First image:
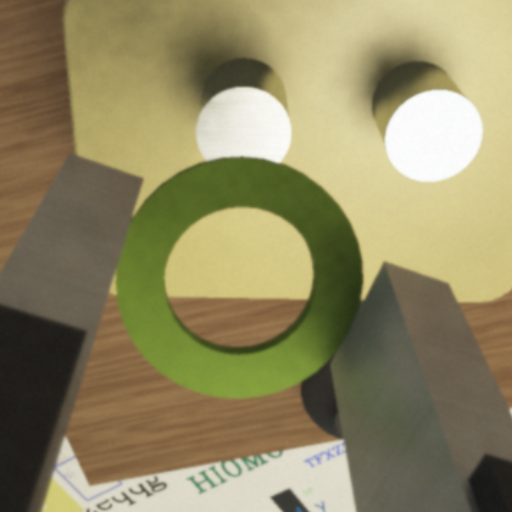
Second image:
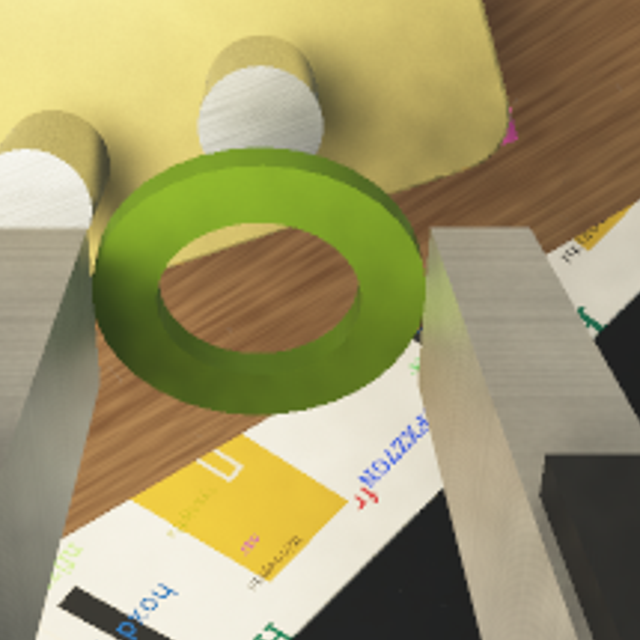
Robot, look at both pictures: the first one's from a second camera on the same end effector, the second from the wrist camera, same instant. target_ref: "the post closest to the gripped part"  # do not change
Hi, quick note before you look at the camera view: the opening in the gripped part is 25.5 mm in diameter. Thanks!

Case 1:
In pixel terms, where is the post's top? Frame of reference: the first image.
(243,133)

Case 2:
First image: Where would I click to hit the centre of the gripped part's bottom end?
(239,276)

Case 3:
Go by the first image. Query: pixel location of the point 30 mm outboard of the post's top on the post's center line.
(242,182)

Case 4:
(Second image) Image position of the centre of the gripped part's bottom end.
(258,282)

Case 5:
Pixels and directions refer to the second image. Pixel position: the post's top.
(260,128)

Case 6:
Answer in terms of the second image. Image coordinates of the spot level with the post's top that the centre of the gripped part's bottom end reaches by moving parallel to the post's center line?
(260,126)

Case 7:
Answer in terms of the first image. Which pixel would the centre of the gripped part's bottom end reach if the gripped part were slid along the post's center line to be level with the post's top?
(242,135)

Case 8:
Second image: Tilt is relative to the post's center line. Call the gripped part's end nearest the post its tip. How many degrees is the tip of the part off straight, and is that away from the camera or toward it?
16°, toward the camera

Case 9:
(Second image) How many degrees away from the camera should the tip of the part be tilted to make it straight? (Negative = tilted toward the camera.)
16°
